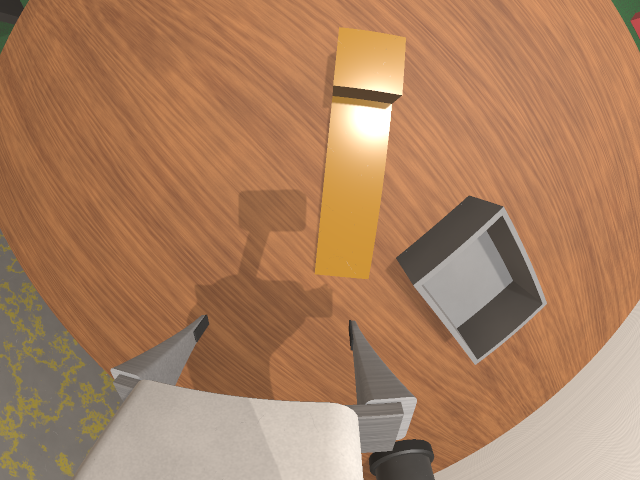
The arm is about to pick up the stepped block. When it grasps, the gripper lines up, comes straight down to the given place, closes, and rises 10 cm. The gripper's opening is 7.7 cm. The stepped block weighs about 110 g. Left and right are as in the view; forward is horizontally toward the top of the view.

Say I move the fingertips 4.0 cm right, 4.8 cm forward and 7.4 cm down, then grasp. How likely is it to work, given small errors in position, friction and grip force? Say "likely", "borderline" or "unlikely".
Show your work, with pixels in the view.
Open fingertips: (292, 208) and (398, 208)
Their height above the table: 0.6 cm
Way in: clear.
The fingers overlap it by 0.5 cm from their tips.
Width at the pads: 4.1 cm
Once gripped, the pads press on it about 5° from head-on.
Weight: about 110 g
Center of mass: (360, 127), 5.7 cm horizontally from the middle of where it's gripped
The pads can hold that.
Answer: likely
